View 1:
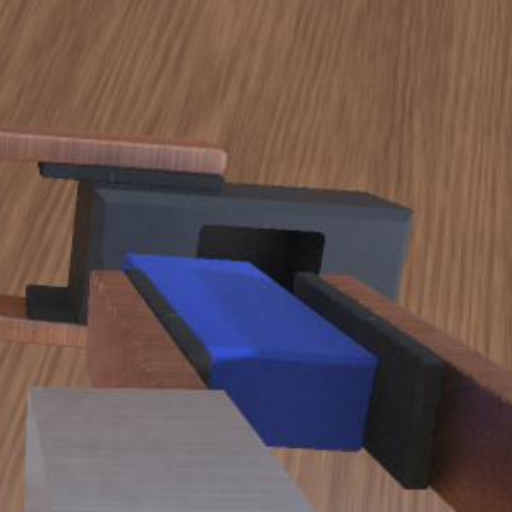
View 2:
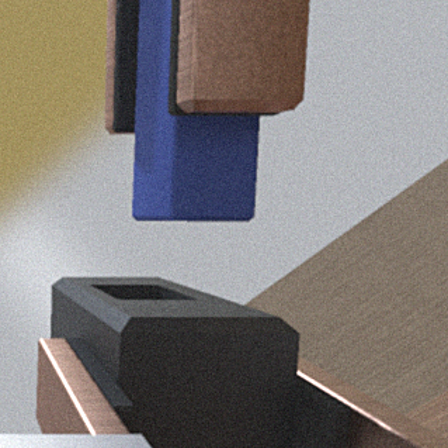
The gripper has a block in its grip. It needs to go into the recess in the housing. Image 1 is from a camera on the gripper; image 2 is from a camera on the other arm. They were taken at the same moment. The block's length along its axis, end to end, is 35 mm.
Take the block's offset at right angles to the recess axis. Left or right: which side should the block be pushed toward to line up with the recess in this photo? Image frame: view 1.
right

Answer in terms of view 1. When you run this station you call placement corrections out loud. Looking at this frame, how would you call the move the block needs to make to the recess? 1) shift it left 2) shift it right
2

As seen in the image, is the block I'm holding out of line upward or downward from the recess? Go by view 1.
downward

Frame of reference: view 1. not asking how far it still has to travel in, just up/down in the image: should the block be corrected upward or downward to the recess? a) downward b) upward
b

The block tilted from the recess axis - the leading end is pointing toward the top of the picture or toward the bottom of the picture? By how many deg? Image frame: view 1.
up, 0.7°

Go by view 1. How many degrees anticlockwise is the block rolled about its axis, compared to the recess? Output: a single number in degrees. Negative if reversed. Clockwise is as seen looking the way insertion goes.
-0.6

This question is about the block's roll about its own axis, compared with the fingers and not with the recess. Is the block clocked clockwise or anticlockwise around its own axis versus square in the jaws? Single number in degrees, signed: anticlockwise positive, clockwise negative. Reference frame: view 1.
-3.8
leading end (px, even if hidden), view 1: [181, 291]
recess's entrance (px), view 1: [258, 265]
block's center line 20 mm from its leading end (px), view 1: [232, 346]
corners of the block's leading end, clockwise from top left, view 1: [126, 256], [244, 264], [234, 326], [118, 318]
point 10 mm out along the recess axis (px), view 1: [284, 284]
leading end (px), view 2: [187, 221]
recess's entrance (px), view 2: [139, 291]
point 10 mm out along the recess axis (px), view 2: [141, 226]
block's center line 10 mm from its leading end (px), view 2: [190, 144]
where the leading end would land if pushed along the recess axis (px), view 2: [183, 305]
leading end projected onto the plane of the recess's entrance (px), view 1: [161, 269]

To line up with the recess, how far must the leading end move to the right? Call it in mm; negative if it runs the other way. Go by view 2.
-6.1

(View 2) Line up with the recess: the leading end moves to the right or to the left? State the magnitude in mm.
left, 6.1 mm
